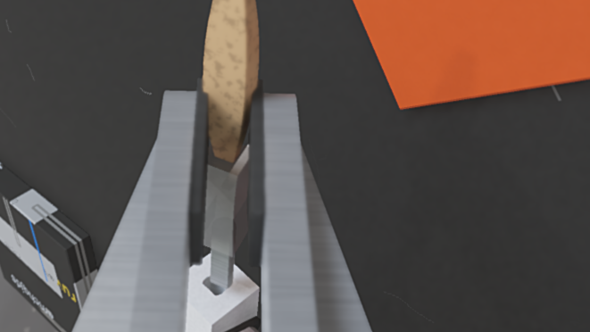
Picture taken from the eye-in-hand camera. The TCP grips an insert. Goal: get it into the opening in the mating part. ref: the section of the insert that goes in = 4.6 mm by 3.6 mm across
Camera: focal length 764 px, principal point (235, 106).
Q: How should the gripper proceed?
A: Twist the insert 21.9° clockwise, as seen from its back end. Move the insert 1 mm left and 2 mm to the far side. Then slide it straight in.
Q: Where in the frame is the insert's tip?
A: (221, 280)
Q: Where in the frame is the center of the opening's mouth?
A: (214, 285)
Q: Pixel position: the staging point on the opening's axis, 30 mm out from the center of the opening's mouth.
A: (216, 188)
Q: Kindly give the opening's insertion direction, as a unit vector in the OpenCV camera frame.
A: [-0.03, 0.74, 0.68]
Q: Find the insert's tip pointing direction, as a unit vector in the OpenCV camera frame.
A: [-0.04, 0.73, 0.68]
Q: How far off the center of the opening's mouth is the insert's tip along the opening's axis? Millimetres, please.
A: 4 mm
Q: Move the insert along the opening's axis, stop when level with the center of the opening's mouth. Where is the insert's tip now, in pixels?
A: (221, 293)
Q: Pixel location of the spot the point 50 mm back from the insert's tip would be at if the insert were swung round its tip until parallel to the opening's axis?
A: (227, 95)
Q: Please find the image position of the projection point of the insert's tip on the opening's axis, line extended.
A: (214, 272)
